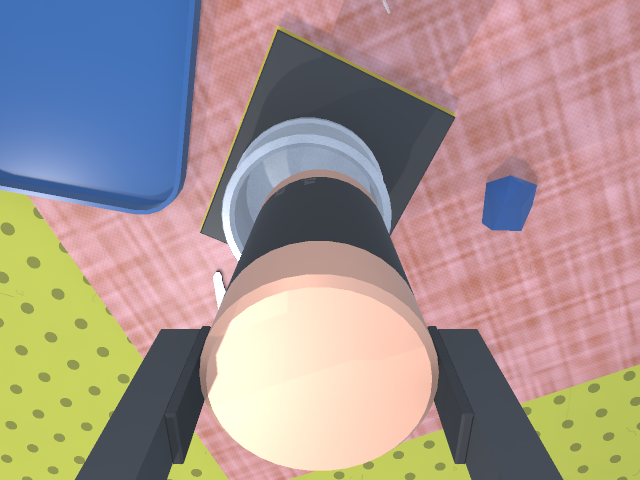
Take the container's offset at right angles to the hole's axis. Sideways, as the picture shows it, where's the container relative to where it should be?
Too far right
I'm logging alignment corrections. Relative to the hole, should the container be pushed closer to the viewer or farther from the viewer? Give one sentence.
It should be pushed closer to the viewer.
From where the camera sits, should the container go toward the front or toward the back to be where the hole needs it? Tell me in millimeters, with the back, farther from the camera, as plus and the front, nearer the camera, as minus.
-3.7 mm
